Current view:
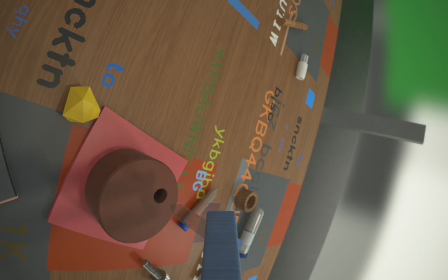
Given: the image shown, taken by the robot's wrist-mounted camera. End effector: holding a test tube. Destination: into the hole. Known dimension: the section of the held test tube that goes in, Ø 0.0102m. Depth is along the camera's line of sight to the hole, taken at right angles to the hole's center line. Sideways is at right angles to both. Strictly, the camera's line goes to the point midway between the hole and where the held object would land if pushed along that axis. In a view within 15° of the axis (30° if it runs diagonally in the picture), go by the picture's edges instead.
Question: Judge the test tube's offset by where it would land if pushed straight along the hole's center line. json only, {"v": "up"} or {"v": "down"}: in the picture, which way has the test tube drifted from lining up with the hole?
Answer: {"v": "down"}
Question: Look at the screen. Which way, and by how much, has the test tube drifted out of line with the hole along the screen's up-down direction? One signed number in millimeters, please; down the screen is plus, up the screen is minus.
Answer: +1.7 mm
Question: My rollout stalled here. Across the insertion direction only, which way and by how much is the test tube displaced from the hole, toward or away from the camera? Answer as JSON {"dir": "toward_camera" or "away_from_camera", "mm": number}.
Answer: {"dir": "toward_camera", "mm": 1.8}
